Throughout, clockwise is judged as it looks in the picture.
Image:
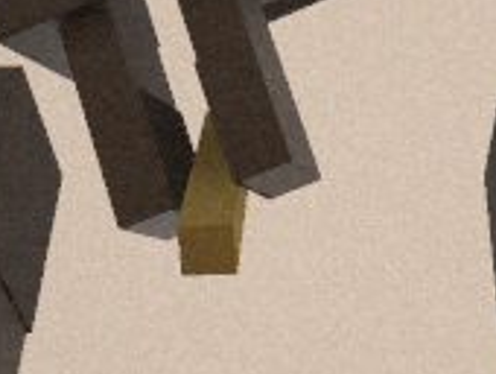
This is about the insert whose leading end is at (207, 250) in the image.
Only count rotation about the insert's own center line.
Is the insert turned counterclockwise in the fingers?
No
